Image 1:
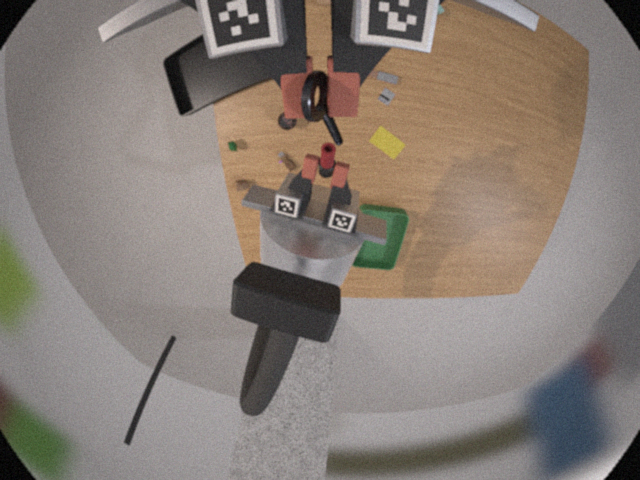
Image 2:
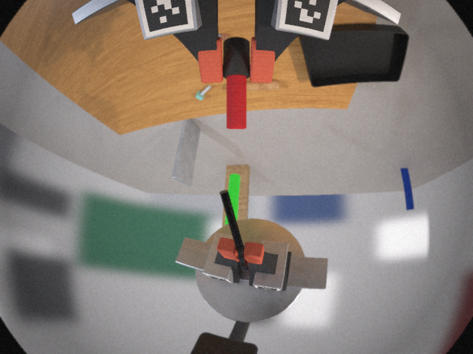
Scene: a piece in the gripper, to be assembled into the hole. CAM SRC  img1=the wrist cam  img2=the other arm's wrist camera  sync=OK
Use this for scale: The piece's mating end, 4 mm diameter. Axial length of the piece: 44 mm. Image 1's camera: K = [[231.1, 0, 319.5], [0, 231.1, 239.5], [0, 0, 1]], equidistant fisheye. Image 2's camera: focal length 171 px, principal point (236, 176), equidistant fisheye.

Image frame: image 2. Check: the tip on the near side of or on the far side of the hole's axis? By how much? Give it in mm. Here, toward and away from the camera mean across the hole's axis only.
6.6 mm to the near side

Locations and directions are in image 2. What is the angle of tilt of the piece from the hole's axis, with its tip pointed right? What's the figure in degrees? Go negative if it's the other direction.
-13.5

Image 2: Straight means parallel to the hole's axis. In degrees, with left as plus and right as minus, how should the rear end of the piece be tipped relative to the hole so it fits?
+13.5°

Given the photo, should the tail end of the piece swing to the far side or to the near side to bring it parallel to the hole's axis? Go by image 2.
far side

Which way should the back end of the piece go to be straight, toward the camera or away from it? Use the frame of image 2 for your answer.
Away from the camera, by 6.5°.

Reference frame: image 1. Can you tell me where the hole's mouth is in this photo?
(328, 148)

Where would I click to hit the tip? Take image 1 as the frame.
(339, 141)

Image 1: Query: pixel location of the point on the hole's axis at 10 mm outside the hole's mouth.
(329, 140)

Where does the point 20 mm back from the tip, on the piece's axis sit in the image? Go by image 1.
(328, 120)

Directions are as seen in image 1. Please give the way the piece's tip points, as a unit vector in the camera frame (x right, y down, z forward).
[0.25, -0.01, 0.97]

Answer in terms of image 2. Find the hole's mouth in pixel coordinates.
(236, 128)

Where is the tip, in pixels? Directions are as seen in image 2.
(223, 191)

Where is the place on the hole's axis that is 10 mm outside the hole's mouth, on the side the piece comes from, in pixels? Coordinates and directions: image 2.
(236, 151)

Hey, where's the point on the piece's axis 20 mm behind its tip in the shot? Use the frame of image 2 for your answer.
(235, 230)

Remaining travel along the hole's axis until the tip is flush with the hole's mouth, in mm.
25.7 mm

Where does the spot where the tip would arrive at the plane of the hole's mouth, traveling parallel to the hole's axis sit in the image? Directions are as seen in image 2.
(222, 129)

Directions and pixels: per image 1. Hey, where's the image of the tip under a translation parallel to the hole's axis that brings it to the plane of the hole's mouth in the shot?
(335, 162)
